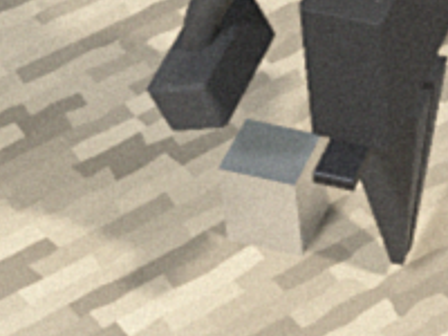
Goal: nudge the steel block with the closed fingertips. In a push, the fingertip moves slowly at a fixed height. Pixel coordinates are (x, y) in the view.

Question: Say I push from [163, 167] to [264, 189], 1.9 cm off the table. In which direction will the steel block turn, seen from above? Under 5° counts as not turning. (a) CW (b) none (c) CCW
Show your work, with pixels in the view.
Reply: In the view, it goes mostly right.
The center of mass is at [274, 187].
The push's line passes through the center of mass.
Pushing right, through the center of mass, slides it with almost no turn.
Answer: b
